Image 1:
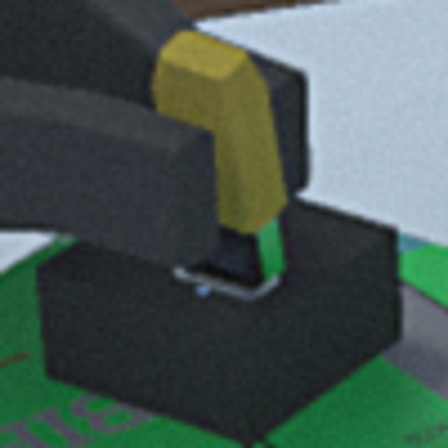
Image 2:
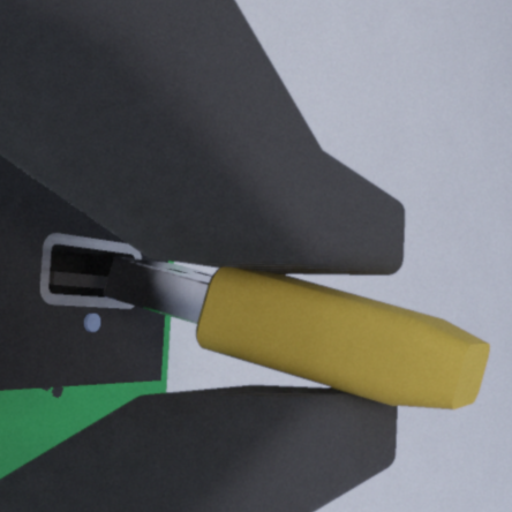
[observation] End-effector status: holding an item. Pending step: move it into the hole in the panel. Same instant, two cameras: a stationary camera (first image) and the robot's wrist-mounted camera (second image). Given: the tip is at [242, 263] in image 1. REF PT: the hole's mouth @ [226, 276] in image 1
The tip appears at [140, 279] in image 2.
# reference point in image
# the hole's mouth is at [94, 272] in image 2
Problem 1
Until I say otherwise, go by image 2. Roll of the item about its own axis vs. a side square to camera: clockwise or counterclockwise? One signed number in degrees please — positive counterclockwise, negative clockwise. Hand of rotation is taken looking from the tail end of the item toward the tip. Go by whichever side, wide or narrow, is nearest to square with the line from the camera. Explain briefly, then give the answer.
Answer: Across its tip, its midline runs from [134, 298] to [145, 259]
Square to the camera, that would run from [133, 298] to [147, 260]
So it's rolled about 6° counterclockwise
Answer: 6
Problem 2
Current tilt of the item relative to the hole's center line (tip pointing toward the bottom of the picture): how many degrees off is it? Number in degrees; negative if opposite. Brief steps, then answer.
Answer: Tip at [140, 279]
30 mm back along its center line: [387, 350]
If it were straight, that would be at [388, 282]
The difference has a component of 69.3 px toward the bottom of the picture
At about 9.48 px/mm, that's 69.3 / 9.48 = 7.3 mm
Its tail end leans asin(7.3 / 30) = 14° that way, so its tip points toward the top of the picture
Answer: -14
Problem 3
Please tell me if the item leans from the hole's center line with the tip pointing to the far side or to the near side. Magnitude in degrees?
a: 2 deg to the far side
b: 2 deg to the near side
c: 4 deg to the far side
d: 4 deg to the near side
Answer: d
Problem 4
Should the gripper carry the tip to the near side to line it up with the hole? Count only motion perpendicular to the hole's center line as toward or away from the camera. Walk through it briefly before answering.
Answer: Image 2: tip at [140, 279], hole at [94, 272]
Image 1: tip at [242, 263], hole at [226, 276]
Let g be the gap along the axis, d the offset away from image 2's camera, and s the offset downward in image 2
s ≈ 0.6 mm
In image 2 it looks 4.7 mm out along the axis: 0.76 g + 0.65 d = 4.7
In image 1 it looks 1.6 mm out along the axis: 0.88 g - 0.28 d - 0.39 s = 1.6
Solving: g = 3.2 mm, d = 3.5 mm
Answer: yes
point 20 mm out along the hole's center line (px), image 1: [217, 153]
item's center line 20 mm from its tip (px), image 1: [223, 160]
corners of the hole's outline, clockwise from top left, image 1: [180, 272], [202, 257], [273, 279], [251, 295]
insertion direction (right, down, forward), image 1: [0.00, 0.86, 0.50]
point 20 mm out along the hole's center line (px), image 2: [257, 274]
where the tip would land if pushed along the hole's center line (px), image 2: [115, 278]
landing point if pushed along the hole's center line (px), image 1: [244, 283]
